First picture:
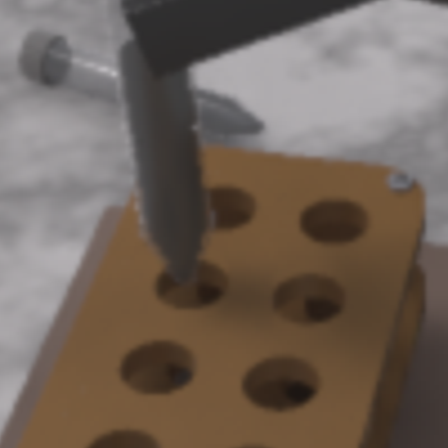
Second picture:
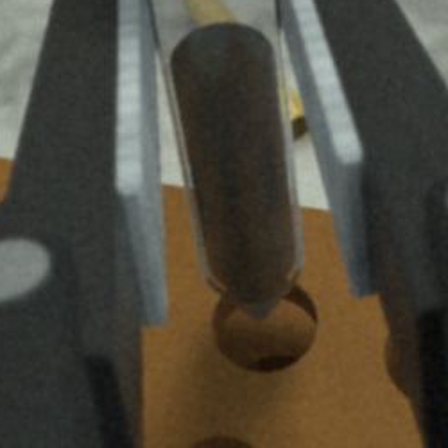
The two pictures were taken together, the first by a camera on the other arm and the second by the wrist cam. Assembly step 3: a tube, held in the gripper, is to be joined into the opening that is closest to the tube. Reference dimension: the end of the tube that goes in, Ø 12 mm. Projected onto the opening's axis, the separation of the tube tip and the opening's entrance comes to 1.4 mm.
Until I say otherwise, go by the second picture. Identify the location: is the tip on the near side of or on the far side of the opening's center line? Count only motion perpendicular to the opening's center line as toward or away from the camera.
Far side
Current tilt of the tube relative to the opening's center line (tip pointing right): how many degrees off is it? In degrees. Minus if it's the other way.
-1
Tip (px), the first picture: (184, 280)
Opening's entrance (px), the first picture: (191, 284)
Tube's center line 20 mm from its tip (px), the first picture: (170, 182)
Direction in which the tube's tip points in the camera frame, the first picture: [0.01, 0.63, 0.78]
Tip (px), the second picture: (259, 308)
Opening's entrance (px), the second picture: (264, 321)
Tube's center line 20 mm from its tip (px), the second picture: (244, 207)
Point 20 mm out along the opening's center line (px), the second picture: (245, 223)
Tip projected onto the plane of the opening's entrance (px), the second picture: (260, 314)
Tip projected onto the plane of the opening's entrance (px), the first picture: (185, 286)
